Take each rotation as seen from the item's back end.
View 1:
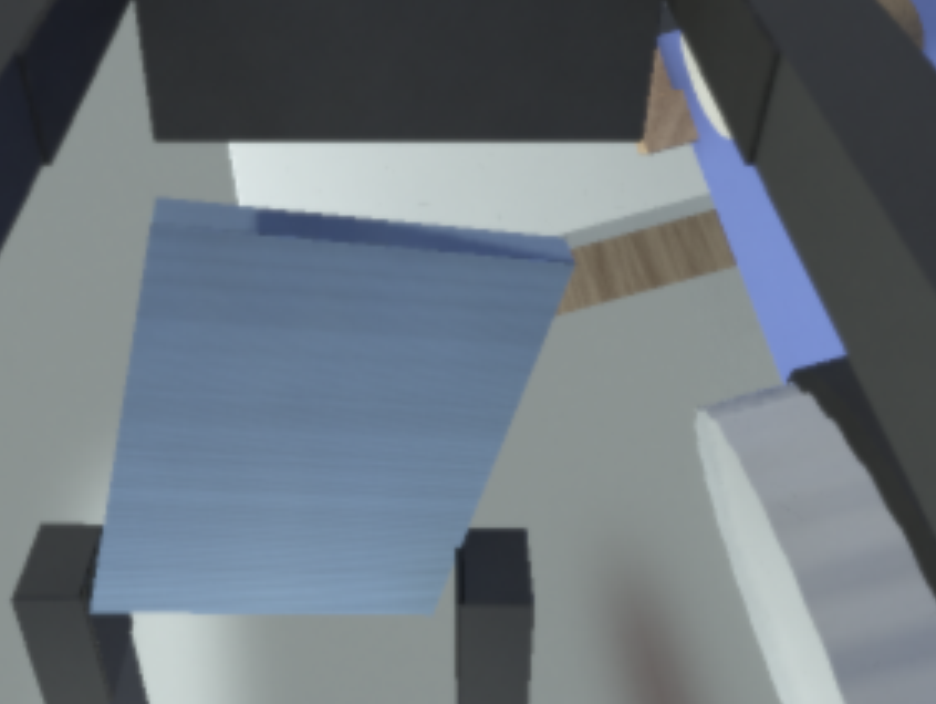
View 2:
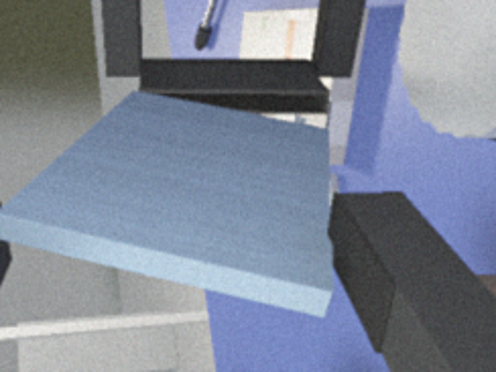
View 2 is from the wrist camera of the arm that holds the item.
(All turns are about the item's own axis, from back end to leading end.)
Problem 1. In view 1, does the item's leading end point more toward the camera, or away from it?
Toward

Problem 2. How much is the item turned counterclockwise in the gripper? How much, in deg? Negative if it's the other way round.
-8
